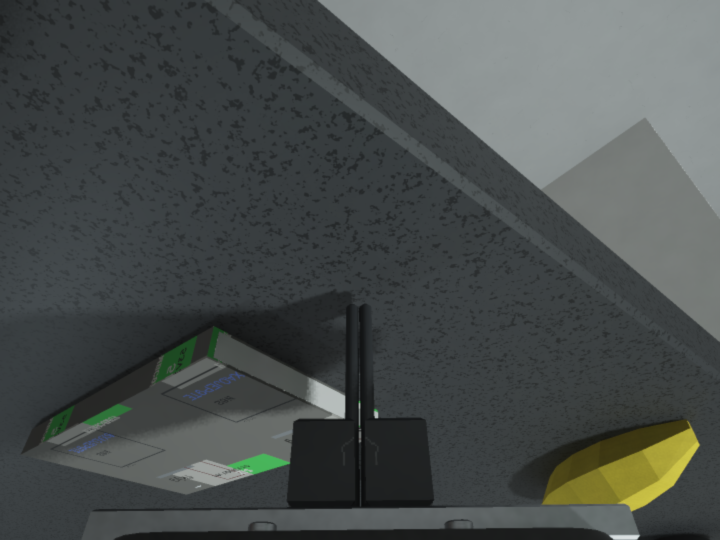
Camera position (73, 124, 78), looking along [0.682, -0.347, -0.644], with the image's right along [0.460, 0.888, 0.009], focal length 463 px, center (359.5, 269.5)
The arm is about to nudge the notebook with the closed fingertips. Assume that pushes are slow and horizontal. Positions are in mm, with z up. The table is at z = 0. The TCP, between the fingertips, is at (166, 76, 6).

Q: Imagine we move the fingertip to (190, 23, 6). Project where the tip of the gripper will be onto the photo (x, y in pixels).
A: (254, 390)

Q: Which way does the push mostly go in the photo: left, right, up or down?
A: left

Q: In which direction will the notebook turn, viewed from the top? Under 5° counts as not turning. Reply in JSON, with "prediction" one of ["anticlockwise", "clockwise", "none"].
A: {"prediction": "none"}

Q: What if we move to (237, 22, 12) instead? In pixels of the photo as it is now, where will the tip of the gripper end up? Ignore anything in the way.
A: (320, 449)

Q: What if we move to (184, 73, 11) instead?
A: (378, 364)
